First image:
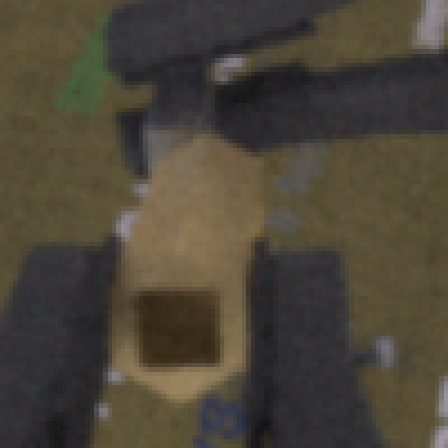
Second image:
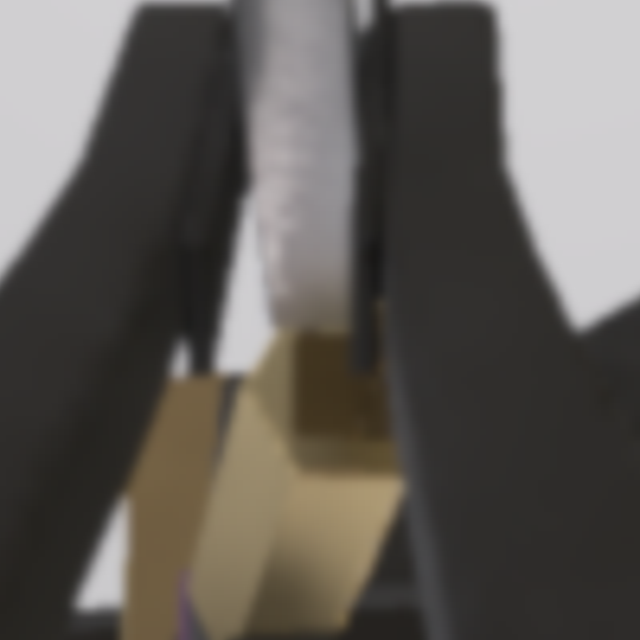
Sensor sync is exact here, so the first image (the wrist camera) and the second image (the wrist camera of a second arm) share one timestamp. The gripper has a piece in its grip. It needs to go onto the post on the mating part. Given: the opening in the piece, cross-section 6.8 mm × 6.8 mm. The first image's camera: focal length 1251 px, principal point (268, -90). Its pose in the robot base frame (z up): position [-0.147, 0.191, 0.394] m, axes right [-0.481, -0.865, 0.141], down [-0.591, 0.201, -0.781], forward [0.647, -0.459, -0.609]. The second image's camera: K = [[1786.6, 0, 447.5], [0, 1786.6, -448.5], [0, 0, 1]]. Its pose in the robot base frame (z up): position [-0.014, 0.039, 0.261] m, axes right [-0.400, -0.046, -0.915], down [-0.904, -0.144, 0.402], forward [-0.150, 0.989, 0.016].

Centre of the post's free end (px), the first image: (175, 154)
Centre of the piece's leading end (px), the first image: (210, 189)
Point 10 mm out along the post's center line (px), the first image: (168, 204)
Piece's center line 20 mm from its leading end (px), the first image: (192, 267)
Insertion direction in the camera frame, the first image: [0.00, -0.32, 0.95]
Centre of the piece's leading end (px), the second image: (345, 384)
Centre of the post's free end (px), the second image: (321, 279)
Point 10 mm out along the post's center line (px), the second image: (328, 360)
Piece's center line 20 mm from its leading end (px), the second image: (297, 521)
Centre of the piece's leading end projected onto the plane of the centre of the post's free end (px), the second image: (341, 340)
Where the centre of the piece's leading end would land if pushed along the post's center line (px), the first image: (212, 162)

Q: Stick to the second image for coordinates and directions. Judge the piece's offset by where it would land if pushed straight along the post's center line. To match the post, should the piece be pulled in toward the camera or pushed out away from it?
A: Pushed out

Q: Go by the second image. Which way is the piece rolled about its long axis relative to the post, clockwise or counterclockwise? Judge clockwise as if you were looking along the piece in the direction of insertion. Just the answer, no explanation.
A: Clockwise

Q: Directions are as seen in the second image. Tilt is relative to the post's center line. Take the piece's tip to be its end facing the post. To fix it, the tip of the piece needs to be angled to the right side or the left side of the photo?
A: It needs to be angled to the left side.

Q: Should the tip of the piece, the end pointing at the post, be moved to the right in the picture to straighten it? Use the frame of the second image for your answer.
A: No

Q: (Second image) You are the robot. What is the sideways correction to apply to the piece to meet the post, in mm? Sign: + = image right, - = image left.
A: -0.9 mm

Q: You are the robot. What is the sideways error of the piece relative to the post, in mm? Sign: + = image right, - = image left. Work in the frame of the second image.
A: +0.9 mm

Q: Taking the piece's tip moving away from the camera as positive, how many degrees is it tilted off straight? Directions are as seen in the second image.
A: -2°

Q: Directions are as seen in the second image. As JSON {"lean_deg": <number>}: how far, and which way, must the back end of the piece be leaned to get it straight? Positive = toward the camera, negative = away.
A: {"lean_deg": 2}

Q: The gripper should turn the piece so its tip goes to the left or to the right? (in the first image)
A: So the tip goes to the left.

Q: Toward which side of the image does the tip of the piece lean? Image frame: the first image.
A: Right
